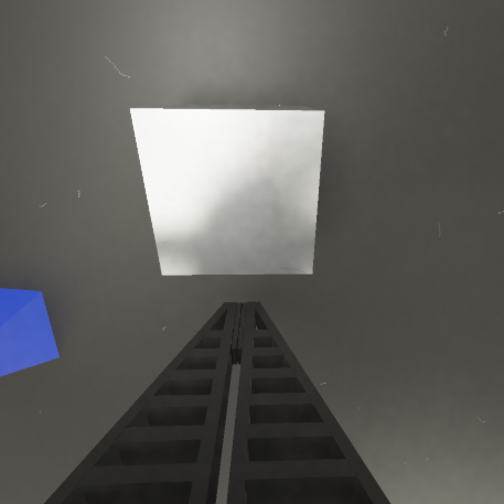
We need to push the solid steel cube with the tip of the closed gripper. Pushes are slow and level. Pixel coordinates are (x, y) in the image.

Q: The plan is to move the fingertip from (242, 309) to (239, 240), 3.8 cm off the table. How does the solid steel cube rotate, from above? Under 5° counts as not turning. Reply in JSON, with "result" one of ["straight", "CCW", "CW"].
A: {"result": "straight"}
